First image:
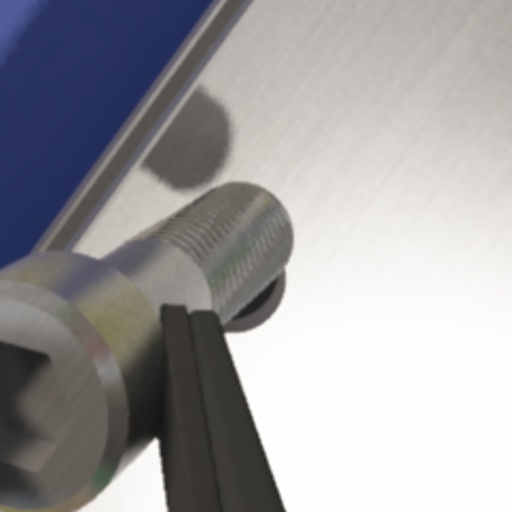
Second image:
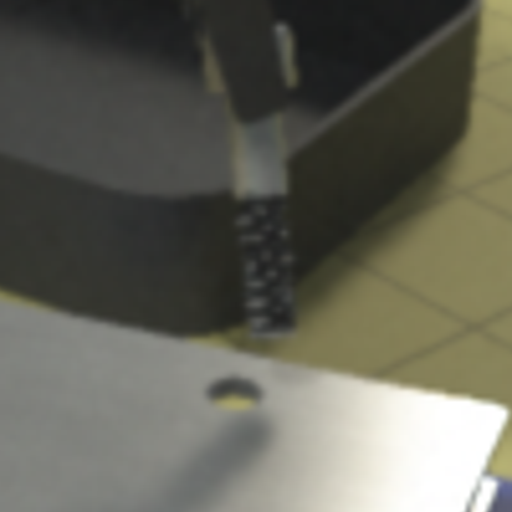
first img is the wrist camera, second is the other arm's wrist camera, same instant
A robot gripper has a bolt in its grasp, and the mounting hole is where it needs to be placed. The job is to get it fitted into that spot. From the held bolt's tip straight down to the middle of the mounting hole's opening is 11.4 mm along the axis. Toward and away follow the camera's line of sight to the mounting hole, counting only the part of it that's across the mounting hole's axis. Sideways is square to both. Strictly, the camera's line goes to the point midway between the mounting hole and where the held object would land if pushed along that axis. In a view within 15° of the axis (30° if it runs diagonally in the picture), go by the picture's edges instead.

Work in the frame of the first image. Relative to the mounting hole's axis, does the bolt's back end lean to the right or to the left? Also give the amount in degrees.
Left, 22°

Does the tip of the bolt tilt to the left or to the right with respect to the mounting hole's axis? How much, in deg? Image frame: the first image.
Right, 22°

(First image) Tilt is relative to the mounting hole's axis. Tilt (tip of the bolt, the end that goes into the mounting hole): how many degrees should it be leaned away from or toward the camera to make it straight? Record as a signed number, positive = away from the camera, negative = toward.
-12°

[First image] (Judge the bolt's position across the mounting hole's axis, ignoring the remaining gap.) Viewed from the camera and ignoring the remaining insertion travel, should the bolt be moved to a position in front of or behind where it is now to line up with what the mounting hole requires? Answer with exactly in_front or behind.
behind
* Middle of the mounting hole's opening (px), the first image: (230, 278)
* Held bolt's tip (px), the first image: (244, 231)
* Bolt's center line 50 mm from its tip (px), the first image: (23, 395)
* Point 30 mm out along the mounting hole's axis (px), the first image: (279, 379)
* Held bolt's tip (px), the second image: (273, 334)
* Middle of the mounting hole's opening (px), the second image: (235, 393)
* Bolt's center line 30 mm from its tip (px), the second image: (258, 162)
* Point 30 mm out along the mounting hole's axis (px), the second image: (237, 245)
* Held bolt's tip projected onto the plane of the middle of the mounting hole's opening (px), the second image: (272, 387)
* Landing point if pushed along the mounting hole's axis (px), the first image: (228, 204)
